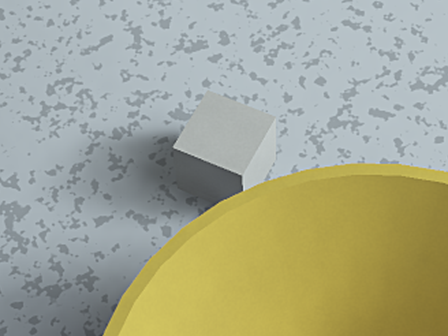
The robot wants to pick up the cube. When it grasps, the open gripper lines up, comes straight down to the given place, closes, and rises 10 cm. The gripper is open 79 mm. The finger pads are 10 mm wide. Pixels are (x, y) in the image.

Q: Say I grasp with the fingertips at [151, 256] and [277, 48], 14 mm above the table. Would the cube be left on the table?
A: No
